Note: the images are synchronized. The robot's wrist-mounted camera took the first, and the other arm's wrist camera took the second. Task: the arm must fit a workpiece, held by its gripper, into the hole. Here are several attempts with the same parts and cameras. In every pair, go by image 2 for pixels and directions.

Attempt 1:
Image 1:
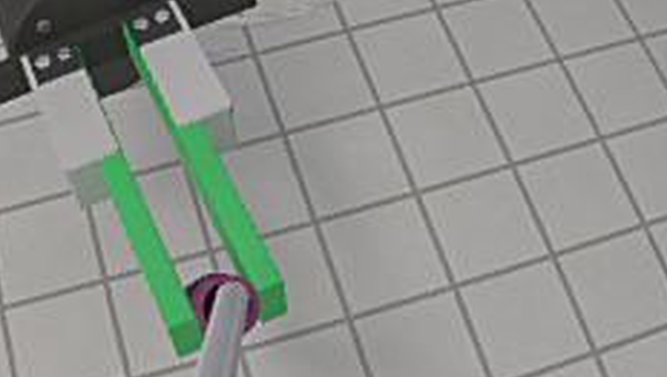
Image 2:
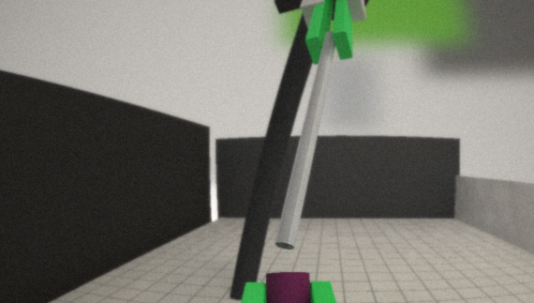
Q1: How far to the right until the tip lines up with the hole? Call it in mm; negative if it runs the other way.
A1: 1.2
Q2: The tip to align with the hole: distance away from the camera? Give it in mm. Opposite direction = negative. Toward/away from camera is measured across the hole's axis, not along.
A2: 2.5

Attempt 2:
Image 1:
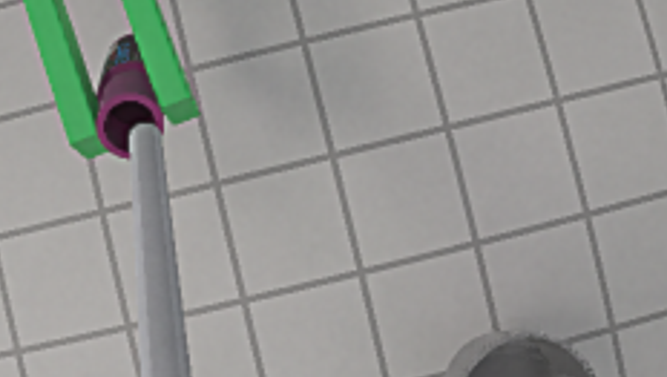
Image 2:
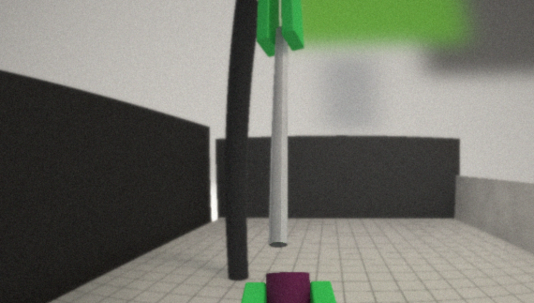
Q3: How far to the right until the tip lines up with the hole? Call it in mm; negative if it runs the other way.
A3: 3.9
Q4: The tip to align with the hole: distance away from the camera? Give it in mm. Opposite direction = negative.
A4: -1.6

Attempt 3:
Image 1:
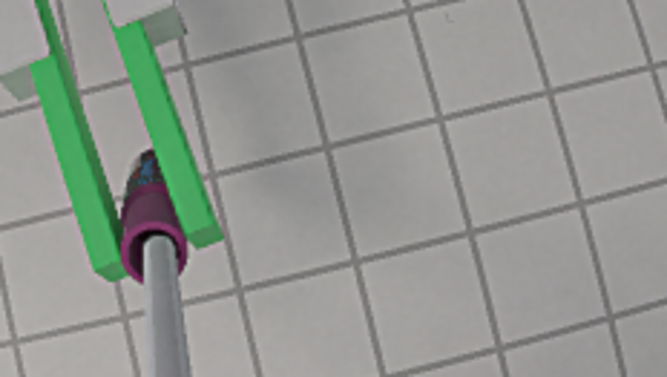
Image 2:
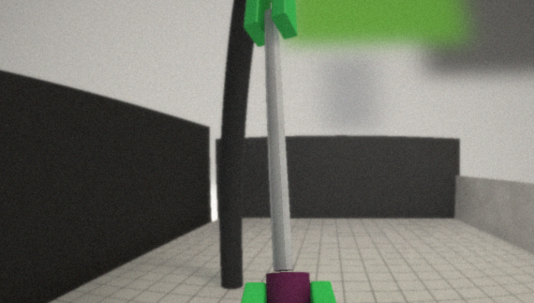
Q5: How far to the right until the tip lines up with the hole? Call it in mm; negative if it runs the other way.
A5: 1.8
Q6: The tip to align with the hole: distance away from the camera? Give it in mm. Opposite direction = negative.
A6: 0.7

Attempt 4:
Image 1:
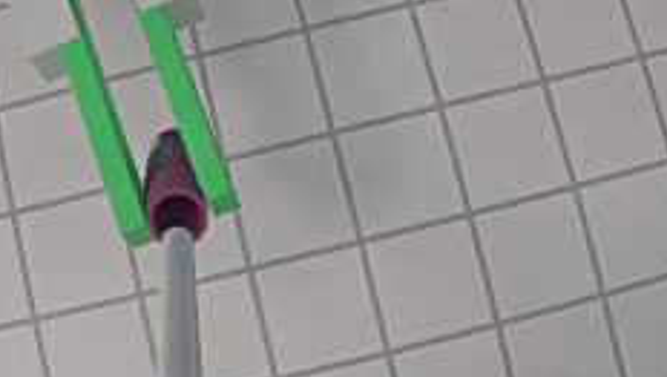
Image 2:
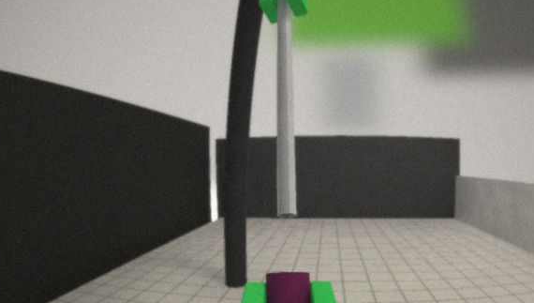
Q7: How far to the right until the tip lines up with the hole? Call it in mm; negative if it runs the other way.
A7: 0.0
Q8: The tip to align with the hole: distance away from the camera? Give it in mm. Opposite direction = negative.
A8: 0.0

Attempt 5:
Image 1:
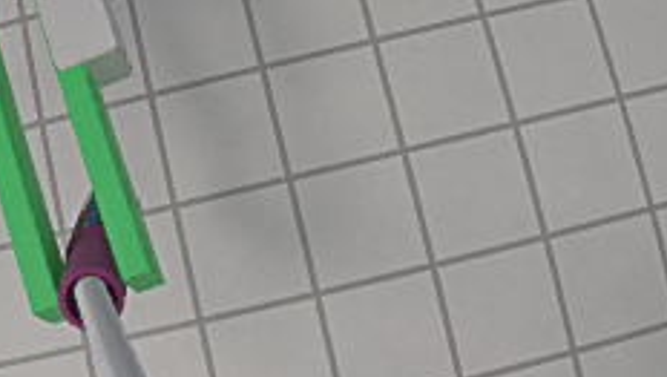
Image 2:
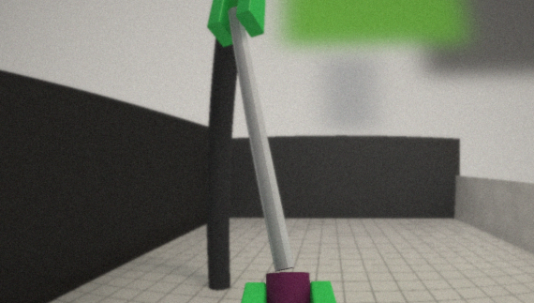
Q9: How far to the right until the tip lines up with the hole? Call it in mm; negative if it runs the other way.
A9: 1.1
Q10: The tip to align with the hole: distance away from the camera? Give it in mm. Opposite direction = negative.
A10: 2.7

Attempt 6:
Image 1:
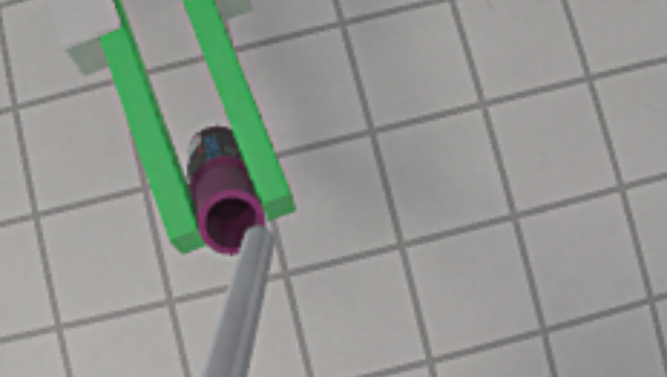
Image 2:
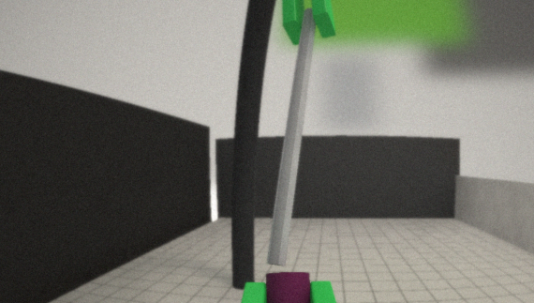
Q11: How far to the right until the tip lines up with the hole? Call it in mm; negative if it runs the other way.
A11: 5.0
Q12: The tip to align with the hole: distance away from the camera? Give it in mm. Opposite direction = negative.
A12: -6.1
